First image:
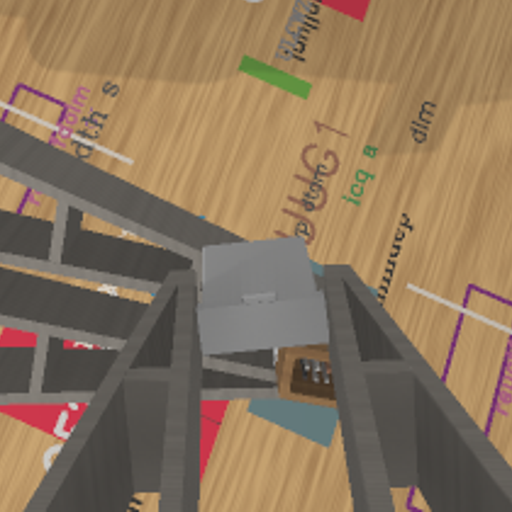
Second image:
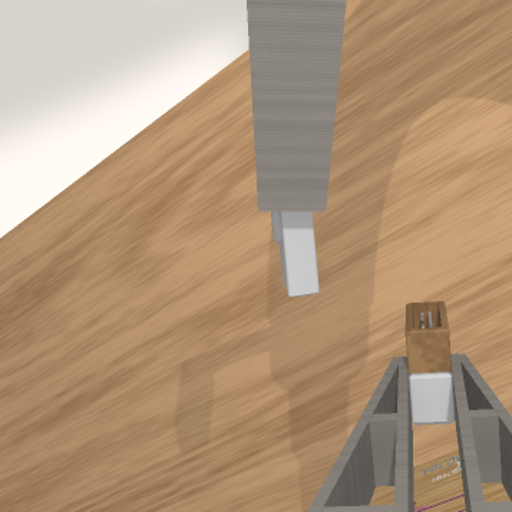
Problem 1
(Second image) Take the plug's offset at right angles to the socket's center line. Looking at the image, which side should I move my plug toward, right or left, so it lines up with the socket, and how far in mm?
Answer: Right, 29.0 mm

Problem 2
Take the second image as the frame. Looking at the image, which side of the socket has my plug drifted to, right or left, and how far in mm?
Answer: Left, 29.0 mm

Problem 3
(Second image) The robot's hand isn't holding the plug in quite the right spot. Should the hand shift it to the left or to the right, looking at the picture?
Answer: It should shift it to the right.

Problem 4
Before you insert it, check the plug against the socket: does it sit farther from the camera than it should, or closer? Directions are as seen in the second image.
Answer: Closer

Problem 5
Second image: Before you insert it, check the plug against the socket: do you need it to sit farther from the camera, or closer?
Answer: Farther
